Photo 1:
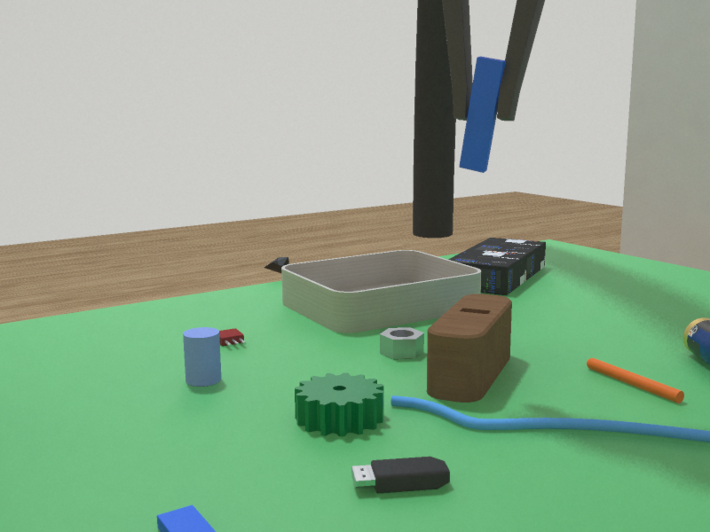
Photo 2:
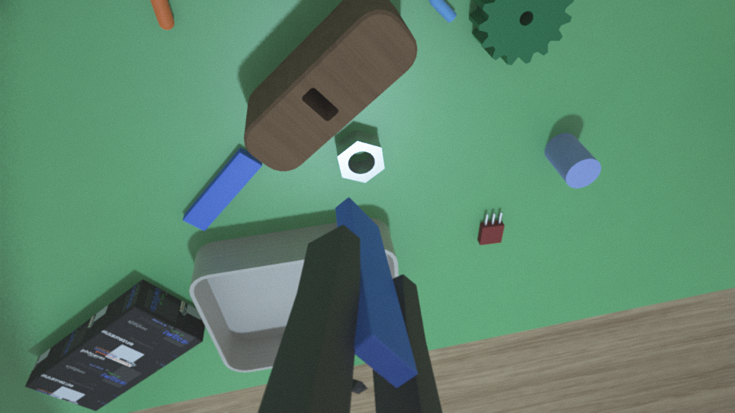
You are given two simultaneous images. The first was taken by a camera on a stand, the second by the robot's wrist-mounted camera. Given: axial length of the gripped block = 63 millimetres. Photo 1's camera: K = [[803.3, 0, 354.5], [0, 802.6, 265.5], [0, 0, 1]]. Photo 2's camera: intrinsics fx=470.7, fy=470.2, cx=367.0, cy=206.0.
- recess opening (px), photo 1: [475, 311]
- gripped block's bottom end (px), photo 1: [472, 169]
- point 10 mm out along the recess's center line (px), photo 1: [475, 295]
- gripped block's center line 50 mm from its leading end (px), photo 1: [487, 82]
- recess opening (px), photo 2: [320, 104]
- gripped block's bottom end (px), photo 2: [357, 217]
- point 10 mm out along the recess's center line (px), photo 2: [321, 115]
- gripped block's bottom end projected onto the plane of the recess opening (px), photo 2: [333, 97]
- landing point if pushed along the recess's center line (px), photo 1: [469, 313]

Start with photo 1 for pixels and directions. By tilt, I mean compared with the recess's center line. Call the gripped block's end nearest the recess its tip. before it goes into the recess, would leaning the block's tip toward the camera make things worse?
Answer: no

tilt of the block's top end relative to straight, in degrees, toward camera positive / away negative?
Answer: +9.0°

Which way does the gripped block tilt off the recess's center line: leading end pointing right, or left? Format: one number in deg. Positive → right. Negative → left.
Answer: -8.1

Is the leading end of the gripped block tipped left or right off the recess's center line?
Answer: left

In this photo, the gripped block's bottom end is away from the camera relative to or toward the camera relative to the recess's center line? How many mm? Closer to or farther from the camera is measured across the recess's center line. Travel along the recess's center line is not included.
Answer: toward, 6.4 mm

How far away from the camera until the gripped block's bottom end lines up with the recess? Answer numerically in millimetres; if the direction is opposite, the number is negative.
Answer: 6.4

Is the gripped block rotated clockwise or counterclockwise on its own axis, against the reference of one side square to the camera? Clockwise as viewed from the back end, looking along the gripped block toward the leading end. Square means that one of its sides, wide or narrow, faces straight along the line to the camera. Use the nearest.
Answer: clockwise

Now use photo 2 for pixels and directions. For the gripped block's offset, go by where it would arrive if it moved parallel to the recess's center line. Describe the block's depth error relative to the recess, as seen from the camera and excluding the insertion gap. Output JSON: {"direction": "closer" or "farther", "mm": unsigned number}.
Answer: {"direction": "closer", "mm": 2.7}
